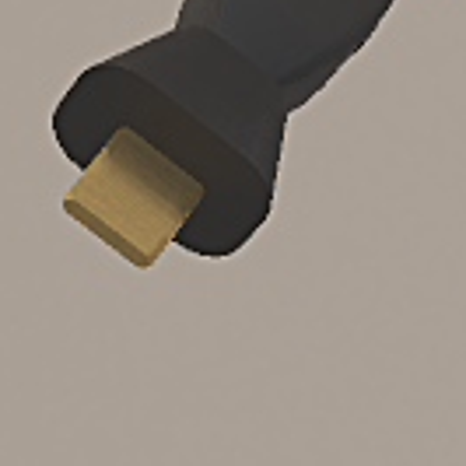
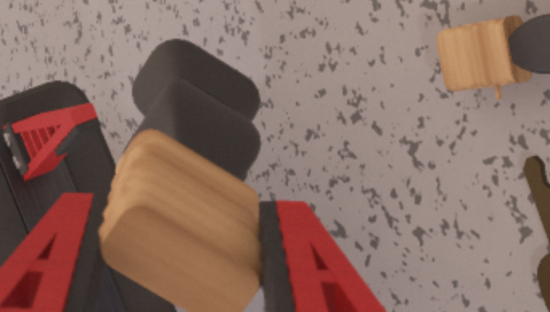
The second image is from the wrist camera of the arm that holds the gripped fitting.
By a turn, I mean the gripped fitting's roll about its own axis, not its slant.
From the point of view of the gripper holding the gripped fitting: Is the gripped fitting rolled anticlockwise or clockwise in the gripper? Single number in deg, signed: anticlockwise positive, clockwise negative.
-30

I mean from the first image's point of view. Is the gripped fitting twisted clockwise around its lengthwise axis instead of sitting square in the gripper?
No

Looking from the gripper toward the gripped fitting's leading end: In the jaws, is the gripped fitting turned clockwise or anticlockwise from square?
Clockwise

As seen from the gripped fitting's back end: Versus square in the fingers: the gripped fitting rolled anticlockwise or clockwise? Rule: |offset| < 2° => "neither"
Clockwise
